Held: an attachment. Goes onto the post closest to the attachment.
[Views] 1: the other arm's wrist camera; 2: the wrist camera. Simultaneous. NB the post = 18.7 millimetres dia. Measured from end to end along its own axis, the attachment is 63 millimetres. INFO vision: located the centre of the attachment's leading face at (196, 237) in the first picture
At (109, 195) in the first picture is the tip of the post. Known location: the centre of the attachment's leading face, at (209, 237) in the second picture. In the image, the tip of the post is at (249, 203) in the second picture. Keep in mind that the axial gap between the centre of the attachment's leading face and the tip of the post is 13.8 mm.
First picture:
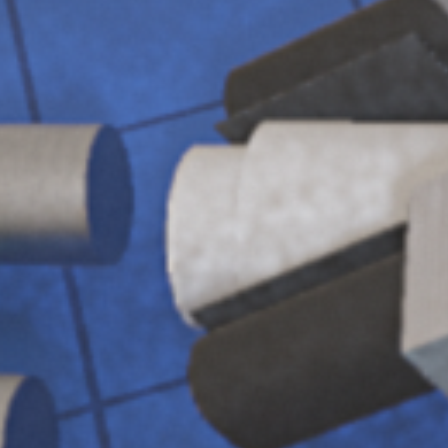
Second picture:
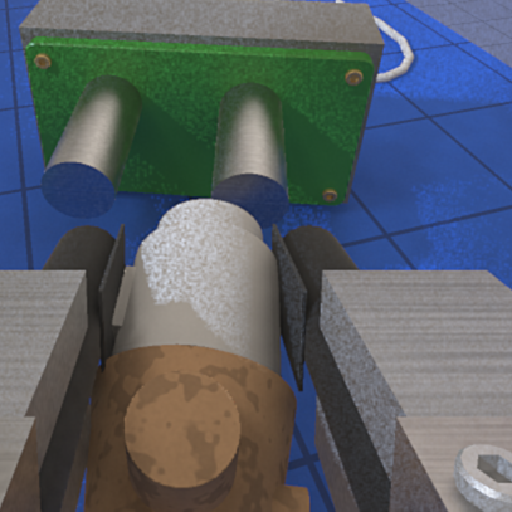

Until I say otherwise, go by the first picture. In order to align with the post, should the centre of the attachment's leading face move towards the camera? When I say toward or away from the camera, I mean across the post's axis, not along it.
no
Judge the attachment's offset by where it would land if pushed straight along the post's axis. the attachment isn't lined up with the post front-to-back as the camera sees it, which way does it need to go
back, away from the camera
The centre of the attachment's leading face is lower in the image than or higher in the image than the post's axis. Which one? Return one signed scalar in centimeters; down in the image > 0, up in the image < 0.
0.55
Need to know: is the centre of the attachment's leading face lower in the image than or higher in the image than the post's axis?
lower
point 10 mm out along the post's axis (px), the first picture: (184, 195)
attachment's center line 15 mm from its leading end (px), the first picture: (311, 240)
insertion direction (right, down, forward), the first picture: [-1.00, -0.01, 0.08]
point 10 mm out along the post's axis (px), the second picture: (249, 232)
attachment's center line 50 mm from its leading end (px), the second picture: (183, 480)
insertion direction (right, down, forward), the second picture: [0.10, -0.58, 0.81]
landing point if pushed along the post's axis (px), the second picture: (213, 196)
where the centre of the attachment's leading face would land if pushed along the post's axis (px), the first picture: (91, 237)
